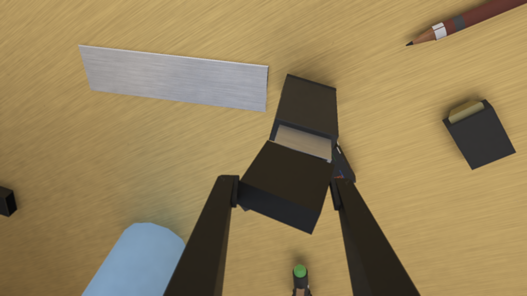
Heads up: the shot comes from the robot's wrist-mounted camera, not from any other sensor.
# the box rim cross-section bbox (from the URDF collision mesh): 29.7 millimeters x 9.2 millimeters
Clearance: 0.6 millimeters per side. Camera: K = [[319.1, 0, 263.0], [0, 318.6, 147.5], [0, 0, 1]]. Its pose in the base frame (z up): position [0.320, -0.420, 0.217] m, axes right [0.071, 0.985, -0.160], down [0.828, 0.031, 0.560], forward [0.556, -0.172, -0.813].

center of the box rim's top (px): [300, 158]
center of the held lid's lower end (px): [297, 162]
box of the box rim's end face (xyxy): [270, 143, 331, 173]
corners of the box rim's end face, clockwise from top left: [275, 143], [331, 159], [325, 173], [270, 156]
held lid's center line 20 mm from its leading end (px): [285, 187]
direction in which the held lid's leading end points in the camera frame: [0.34, -0.50, 0.80]
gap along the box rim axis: 11 mm
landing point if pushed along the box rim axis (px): [298, 148]

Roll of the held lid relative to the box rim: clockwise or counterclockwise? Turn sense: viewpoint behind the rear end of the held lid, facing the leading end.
counterclockwise

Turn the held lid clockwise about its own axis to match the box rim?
yes

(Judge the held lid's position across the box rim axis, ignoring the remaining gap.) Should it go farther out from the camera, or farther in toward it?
Farther out from the camera, 6 mm.

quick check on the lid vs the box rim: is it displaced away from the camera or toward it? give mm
toward the camera, 6 mm

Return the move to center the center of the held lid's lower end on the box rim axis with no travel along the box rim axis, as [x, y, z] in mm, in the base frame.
[5.9, 0.8, 0.0]

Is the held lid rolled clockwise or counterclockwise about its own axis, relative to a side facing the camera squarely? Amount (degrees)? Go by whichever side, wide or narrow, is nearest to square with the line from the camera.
6° counterclockwise

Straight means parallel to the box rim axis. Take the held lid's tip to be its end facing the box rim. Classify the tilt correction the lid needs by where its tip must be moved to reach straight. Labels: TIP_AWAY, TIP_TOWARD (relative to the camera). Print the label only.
TIP_TOWARD

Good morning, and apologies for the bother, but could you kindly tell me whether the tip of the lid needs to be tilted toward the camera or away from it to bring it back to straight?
Toward

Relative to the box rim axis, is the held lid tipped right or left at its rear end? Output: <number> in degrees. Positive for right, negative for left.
-11

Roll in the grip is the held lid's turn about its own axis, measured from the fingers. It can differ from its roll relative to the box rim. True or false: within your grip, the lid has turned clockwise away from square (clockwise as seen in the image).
True

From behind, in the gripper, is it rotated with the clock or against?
with

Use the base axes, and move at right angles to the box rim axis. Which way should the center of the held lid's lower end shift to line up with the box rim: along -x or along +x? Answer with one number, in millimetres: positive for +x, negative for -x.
6

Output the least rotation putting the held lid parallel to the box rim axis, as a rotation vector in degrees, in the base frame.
[-10, 3, 0]
